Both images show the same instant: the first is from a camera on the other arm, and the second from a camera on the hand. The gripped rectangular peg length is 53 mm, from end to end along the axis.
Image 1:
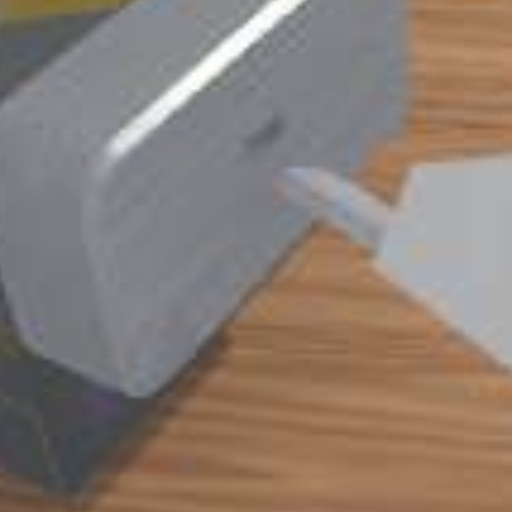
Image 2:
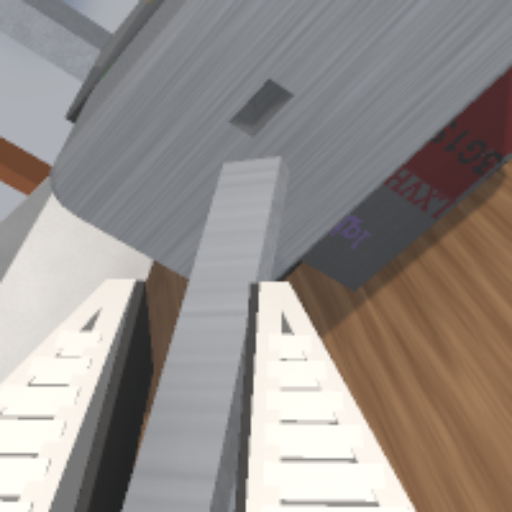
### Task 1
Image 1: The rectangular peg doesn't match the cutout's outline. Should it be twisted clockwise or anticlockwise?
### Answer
anticlockwise
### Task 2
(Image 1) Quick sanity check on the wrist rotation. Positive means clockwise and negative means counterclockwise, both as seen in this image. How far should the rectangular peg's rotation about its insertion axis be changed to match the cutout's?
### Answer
-31°
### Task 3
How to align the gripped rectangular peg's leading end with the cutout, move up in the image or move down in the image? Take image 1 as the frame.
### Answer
Up
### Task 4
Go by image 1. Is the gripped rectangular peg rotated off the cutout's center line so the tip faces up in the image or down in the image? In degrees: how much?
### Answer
10° up
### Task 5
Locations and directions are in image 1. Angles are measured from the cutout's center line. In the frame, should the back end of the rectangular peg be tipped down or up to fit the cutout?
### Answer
up
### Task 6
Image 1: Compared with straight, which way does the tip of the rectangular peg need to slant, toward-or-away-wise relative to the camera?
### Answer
Toward the camera
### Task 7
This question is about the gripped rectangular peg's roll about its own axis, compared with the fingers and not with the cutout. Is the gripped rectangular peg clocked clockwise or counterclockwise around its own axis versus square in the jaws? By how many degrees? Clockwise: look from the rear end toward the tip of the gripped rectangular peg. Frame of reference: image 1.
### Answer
22° counterclockwise
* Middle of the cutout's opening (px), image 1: (264, 139)
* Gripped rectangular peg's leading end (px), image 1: (301, 179)
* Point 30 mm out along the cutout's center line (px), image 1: (420, 189)
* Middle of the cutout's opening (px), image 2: (261, 108)
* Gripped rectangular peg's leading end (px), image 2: (256, 167)
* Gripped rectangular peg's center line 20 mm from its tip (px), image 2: (227, 291)
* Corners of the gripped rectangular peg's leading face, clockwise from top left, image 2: (223, 163), (280, 156), (289, 172), (233, 178)
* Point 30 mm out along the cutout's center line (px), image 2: (251, 251)
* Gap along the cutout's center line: 9.6 mm
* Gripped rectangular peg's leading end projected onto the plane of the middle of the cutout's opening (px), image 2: (259, 130)
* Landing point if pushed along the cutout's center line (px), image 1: (253, 163)
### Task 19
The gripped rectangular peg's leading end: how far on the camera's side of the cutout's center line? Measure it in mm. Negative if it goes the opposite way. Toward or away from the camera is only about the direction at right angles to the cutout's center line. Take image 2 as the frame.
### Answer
-4.5
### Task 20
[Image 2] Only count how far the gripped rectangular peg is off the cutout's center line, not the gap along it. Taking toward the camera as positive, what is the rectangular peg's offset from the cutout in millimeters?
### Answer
-4.5 mm
